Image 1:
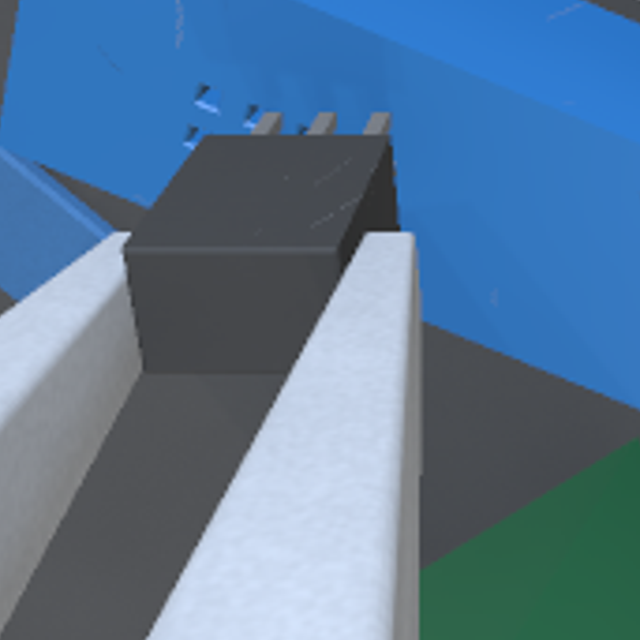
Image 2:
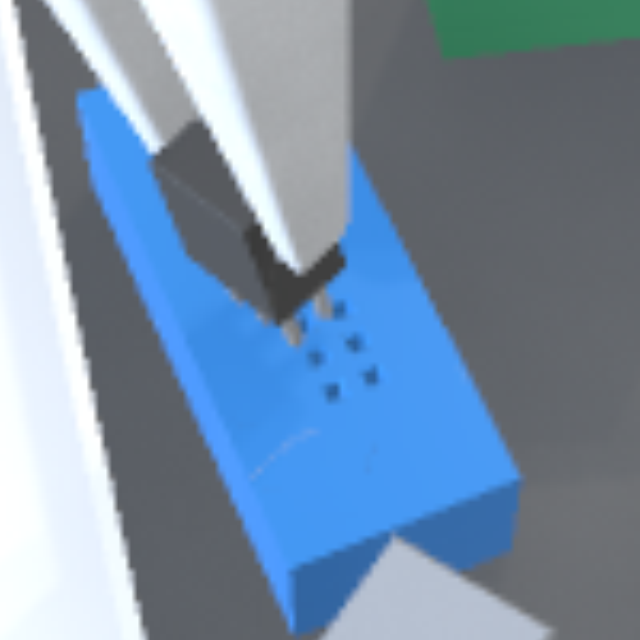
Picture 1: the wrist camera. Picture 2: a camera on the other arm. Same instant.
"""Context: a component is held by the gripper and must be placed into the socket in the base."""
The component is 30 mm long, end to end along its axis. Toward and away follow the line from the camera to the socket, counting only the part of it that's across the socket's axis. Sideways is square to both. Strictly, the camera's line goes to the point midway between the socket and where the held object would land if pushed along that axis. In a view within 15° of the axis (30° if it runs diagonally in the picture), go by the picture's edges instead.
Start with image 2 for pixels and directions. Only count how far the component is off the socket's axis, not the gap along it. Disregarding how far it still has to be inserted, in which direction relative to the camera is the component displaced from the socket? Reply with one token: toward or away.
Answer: away
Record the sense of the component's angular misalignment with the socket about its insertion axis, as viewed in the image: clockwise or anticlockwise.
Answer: anticlockwise
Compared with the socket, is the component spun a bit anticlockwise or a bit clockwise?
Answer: anticlockwise
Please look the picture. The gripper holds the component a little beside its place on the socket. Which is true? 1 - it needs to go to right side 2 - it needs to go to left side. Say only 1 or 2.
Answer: 1
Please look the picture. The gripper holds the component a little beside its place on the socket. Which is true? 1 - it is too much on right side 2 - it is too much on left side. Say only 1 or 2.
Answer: 2
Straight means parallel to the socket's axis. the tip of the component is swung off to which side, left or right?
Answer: right
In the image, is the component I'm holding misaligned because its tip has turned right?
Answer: Yes
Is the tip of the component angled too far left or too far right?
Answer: Too far right
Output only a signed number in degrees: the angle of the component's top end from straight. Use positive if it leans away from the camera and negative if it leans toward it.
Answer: 3
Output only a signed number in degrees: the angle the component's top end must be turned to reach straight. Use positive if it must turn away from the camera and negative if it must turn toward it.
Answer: -3
